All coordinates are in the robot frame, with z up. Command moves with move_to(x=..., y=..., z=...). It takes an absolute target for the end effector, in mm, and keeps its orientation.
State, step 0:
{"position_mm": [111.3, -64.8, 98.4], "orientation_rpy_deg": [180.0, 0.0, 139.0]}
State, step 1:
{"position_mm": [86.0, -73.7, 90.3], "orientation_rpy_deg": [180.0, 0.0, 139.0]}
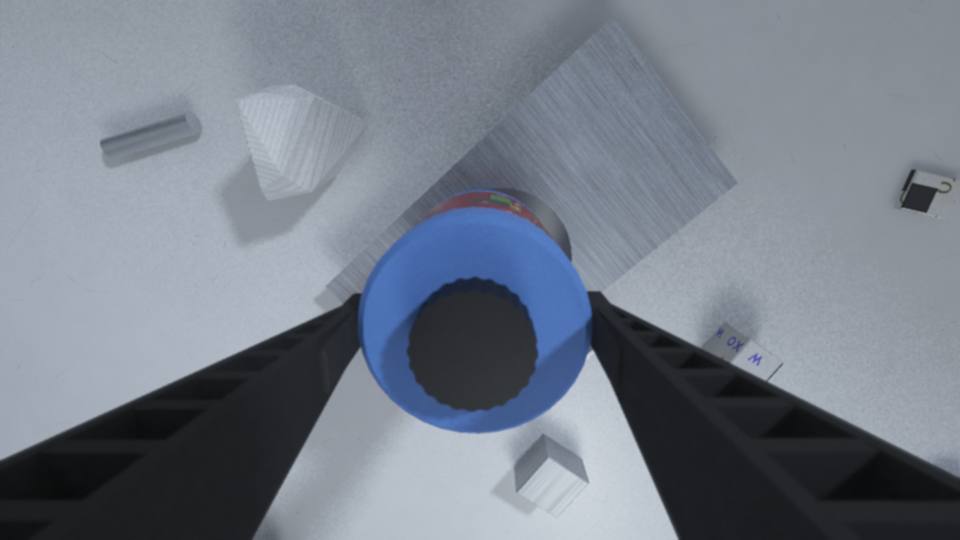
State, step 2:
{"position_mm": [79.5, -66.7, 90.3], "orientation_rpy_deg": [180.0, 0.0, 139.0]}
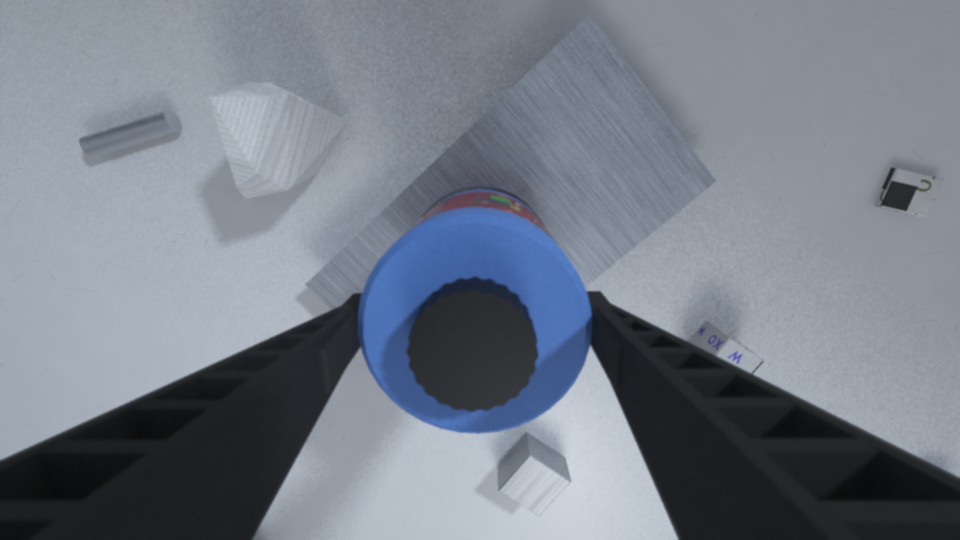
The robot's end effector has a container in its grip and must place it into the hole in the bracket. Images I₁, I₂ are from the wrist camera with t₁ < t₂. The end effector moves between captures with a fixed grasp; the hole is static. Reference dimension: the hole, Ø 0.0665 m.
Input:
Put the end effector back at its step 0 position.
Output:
move_to(x=111.3, y=-64.8, z=98.4)

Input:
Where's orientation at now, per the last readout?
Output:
[180.0, 0.0, 139.0]

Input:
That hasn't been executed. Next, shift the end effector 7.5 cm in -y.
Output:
move_to(x=79.5, y=-141.7, z=90.3)
